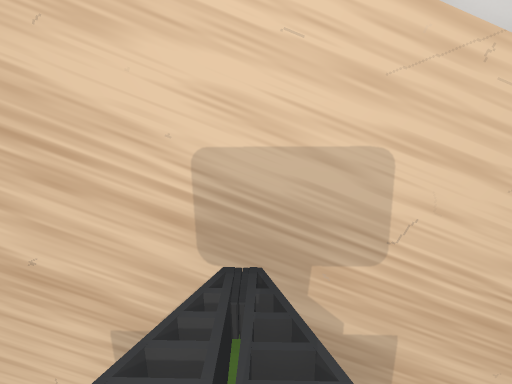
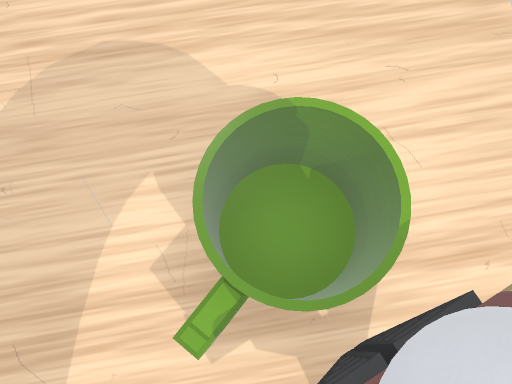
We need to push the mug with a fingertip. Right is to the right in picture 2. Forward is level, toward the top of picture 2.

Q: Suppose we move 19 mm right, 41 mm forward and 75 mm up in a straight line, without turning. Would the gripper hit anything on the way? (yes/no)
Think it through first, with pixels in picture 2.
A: Path of the gripper's tip: (361, 361) to (472, 255)
Height above the table: 15 mm to 90 mm
Nothing is in the way.
Answer: no
